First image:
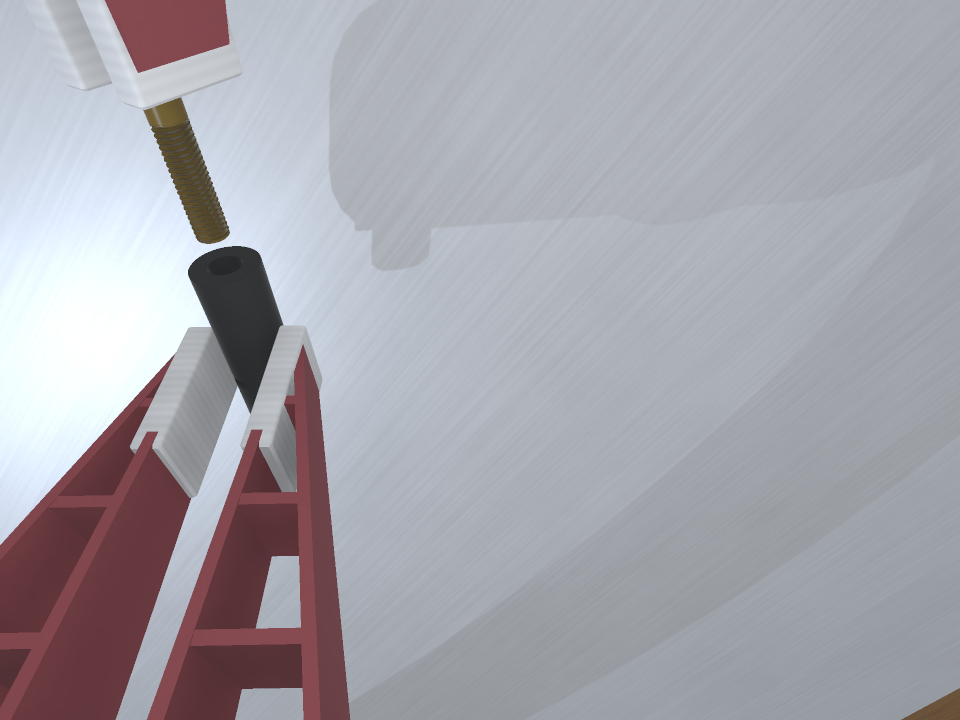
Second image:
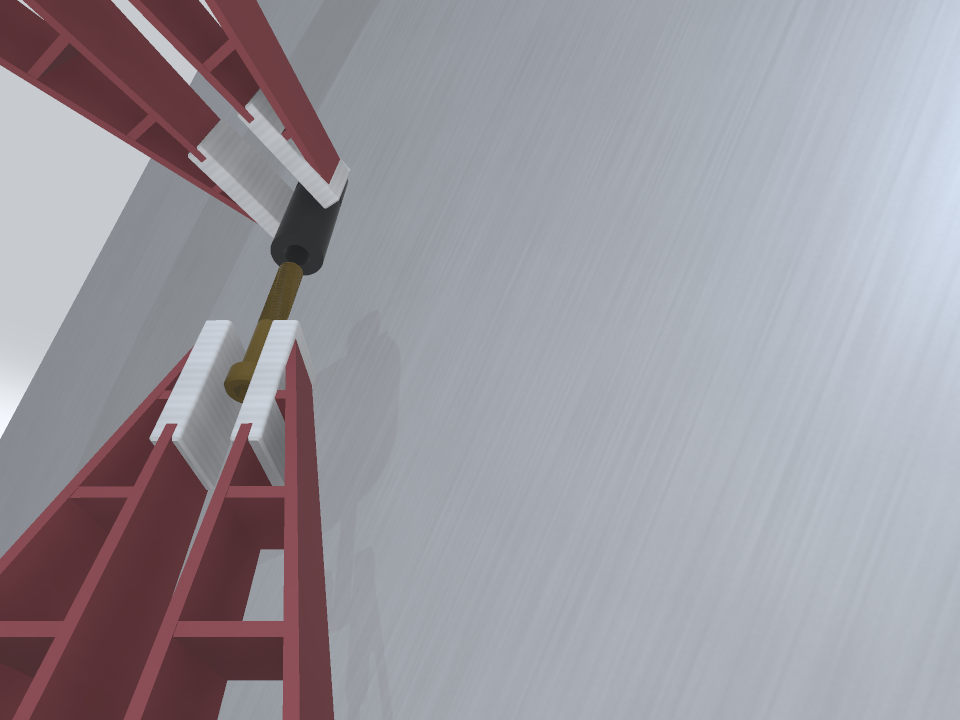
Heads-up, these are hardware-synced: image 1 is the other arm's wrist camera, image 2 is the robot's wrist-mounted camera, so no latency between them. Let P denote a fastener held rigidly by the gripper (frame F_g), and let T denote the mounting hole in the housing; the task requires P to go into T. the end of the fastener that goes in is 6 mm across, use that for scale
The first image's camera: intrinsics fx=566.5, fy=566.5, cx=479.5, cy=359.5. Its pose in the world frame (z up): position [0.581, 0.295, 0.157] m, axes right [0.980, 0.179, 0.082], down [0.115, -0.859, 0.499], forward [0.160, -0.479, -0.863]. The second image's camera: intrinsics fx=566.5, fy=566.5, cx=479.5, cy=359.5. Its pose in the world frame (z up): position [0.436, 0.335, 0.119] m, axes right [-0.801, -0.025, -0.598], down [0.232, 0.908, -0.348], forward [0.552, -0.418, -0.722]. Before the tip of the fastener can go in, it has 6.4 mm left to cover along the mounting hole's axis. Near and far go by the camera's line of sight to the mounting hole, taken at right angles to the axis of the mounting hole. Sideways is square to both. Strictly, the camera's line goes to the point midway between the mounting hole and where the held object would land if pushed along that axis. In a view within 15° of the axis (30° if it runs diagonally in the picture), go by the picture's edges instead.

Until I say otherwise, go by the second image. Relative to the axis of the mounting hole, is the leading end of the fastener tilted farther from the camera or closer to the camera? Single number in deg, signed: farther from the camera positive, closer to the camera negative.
0
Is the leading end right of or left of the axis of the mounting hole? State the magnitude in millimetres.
0.0 mm
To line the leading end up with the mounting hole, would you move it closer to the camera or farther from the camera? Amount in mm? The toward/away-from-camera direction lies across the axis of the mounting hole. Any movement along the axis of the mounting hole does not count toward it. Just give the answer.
0.0 mm
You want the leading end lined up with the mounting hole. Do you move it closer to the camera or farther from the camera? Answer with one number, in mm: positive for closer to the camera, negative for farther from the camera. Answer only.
0.0
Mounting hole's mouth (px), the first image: (225, 265)
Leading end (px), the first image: (213, 235)
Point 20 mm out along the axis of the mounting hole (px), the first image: (185, 164)
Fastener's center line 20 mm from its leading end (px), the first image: (170, 125)
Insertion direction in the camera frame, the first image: [0.01, 0.72, 0.69]
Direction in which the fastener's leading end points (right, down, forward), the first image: [0.01, 0.72, 0.69]
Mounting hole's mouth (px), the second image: (297, 255)
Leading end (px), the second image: (291, 270)
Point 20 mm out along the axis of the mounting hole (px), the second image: (278, 306)
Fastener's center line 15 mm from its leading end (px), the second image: (276, 311)
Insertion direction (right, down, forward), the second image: [0.00, -0.73, 0.68]
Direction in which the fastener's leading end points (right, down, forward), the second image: [0.00, -0.73, 0.68]
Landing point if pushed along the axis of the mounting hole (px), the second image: (297, 255)
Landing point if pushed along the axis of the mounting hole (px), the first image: (225, 265)
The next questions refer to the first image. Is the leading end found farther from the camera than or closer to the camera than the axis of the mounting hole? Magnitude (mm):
0.0 mm
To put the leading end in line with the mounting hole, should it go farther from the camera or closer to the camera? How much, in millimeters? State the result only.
0.0 mm
